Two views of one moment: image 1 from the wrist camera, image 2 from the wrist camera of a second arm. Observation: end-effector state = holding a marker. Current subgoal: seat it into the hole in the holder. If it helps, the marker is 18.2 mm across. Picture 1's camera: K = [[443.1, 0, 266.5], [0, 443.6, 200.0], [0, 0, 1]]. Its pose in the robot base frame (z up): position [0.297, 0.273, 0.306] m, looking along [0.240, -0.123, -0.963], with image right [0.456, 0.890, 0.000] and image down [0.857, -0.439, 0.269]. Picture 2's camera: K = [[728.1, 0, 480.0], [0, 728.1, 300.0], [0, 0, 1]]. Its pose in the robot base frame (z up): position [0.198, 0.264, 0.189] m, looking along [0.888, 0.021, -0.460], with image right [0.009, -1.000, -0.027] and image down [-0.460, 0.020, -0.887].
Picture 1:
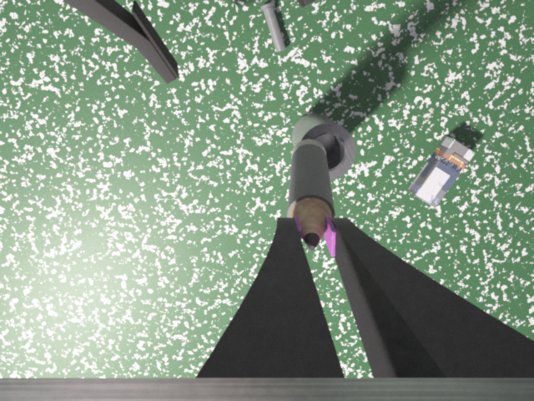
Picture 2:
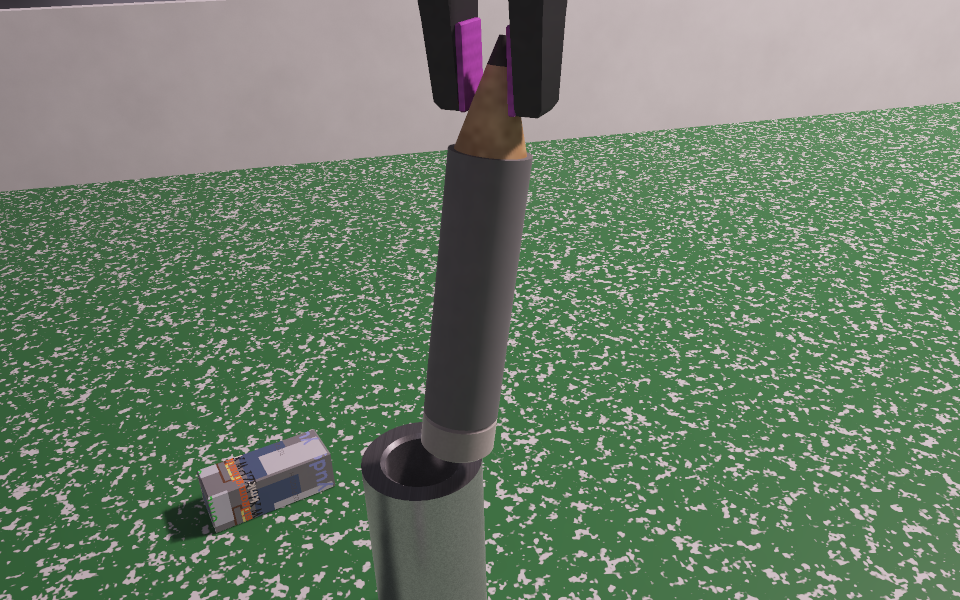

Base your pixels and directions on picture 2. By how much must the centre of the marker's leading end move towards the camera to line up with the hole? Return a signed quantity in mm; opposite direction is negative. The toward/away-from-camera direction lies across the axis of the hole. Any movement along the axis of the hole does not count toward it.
-5.7

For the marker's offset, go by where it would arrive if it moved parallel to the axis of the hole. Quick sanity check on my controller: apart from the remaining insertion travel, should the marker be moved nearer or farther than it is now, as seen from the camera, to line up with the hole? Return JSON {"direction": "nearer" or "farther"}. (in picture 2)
{"direction": "farther"}

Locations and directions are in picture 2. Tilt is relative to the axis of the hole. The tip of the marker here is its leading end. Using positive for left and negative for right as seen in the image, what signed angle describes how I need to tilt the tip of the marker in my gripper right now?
-8°

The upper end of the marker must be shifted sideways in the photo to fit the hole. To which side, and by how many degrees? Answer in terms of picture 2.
Left, 8°

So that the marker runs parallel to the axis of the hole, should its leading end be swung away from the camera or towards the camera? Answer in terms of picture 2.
away
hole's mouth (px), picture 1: [327, 152]
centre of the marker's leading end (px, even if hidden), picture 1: [308, 155]
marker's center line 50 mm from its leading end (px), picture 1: [310, 192]
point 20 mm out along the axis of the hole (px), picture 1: [332, 158]
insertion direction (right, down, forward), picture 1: [0.00, -0.27, 0.96]
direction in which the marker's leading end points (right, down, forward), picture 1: [0.07, -0.41, 0.91]
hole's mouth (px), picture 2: [421, 458]
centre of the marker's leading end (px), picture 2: [457, 444]
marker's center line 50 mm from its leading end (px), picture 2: [478, 253]
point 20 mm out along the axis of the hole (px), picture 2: [416, 394]
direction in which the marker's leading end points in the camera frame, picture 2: [-0.11, 0.92, 0.37]
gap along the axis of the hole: 8.2 mm
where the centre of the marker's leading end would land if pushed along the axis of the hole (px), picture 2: [458, 469]
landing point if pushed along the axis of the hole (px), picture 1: [307, 152]

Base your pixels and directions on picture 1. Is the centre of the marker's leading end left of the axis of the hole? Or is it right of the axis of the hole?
left

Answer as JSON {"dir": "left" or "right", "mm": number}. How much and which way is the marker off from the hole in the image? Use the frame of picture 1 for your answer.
{"dir": "left", "mm": 10.8}
